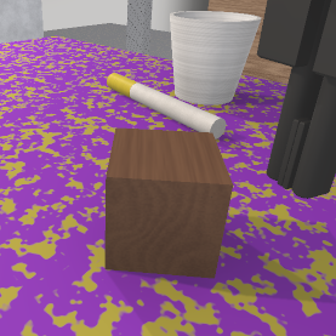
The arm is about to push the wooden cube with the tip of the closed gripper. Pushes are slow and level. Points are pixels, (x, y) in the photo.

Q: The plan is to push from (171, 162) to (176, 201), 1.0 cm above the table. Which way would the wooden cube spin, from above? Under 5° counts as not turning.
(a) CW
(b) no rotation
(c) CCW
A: a

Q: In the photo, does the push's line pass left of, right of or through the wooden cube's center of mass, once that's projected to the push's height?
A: Right of it

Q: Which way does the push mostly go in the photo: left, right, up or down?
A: down
